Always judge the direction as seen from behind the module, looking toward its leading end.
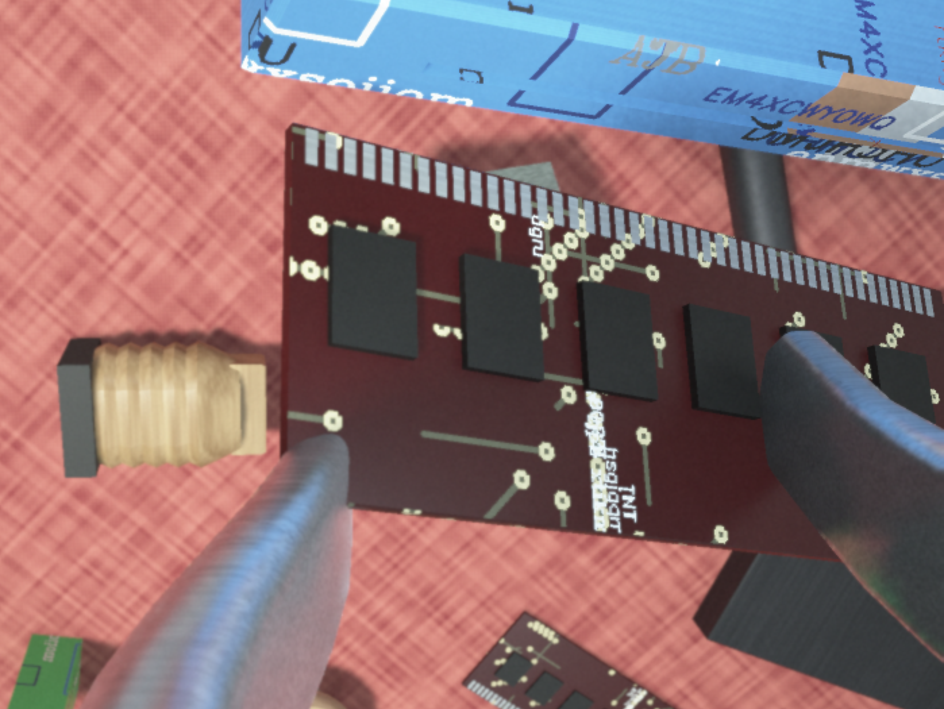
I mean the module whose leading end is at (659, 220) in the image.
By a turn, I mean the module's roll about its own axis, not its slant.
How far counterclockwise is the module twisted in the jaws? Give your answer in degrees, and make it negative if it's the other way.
-27
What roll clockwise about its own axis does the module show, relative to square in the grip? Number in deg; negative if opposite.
27
